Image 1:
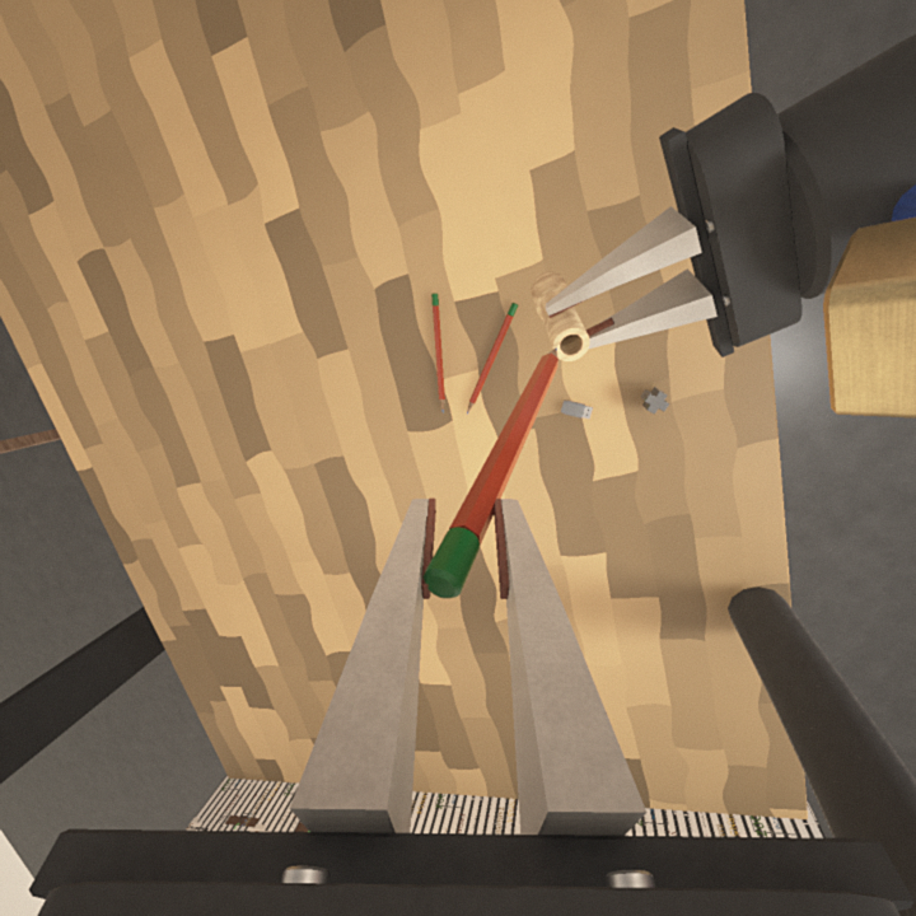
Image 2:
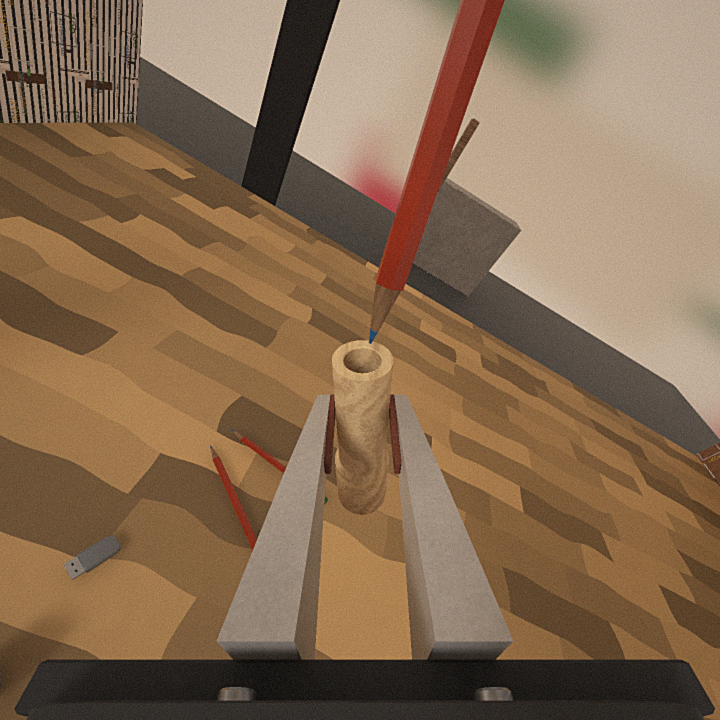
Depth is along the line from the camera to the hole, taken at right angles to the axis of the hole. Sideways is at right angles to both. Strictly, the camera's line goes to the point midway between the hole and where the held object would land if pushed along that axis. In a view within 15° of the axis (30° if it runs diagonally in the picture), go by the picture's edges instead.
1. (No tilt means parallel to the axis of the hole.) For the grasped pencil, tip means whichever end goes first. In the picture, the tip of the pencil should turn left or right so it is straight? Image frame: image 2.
right

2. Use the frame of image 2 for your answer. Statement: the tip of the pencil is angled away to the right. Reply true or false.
false

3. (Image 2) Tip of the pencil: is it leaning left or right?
Left.

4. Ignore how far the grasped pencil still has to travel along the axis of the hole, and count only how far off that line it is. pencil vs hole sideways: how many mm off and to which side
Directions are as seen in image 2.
2.0 mm, right

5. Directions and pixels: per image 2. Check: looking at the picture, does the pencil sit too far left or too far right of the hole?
Too far right

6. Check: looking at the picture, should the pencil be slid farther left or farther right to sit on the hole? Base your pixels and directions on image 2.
Farther left

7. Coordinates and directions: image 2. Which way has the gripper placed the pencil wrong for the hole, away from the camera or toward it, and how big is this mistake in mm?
Away from the camera, 6.6 mm.

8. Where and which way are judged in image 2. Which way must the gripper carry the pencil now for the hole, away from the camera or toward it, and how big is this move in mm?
Toward the camera, 6.6 mm.

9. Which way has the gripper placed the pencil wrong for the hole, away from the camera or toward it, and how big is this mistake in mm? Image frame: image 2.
Away from the camera, 6.6 mm.

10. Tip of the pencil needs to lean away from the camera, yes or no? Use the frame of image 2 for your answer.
Yes

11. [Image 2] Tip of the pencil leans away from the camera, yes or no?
No

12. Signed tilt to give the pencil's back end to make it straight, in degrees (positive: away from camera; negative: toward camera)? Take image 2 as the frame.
-13°
